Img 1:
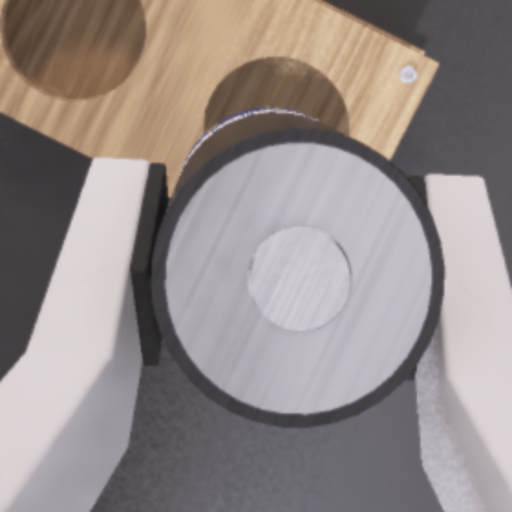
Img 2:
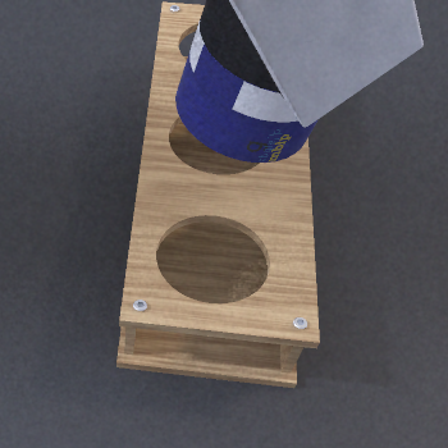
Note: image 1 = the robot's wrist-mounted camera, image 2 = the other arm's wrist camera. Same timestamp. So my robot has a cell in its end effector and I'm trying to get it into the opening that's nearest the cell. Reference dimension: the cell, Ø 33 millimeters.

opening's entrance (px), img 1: (276, 129)
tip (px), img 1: (268, 200)
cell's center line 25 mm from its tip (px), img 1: (278, 223)
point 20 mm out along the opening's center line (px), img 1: (274, 148)
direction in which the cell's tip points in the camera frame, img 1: [-0.05, 0.06, 1.00]
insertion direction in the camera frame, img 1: [0.04, -0.07, 1.00]
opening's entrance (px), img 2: (212, 257)
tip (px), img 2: (242, 113)
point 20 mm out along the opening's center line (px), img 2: (224, 212)
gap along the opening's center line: 54.6 mm
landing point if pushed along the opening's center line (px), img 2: (207, 258)
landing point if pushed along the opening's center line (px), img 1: (275, 137)
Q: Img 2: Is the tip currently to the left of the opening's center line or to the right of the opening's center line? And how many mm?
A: 1.5 mm left
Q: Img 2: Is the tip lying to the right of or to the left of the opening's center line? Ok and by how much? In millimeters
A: 1.5 mm left
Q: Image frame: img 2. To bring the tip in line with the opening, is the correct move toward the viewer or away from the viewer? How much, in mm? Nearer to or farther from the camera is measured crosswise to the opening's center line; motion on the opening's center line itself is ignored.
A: 0.9 mm away
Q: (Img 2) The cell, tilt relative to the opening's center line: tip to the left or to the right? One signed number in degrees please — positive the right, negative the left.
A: -9
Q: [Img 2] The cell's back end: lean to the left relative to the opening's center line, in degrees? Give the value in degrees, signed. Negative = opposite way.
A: -9
